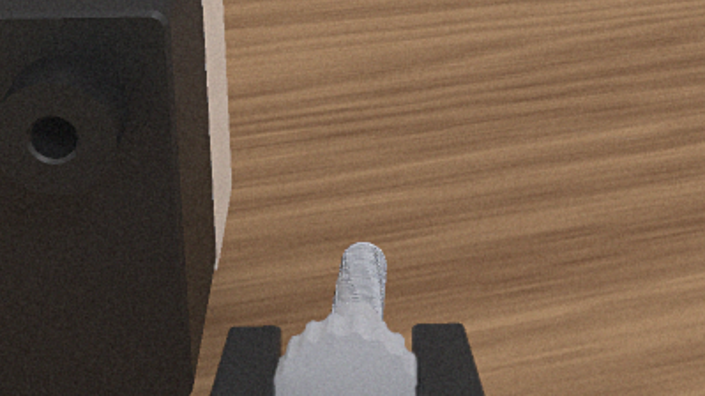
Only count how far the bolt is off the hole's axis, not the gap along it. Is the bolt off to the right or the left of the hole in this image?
The right
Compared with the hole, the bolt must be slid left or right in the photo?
Left
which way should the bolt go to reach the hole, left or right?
left
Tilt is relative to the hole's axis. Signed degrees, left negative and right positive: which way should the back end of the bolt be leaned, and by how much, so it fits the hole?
+7°
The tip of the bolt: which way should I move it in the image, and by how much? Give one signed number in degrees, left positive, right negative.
7°
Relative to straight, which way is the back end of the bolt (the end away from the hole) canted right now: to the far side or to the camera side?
Camera side
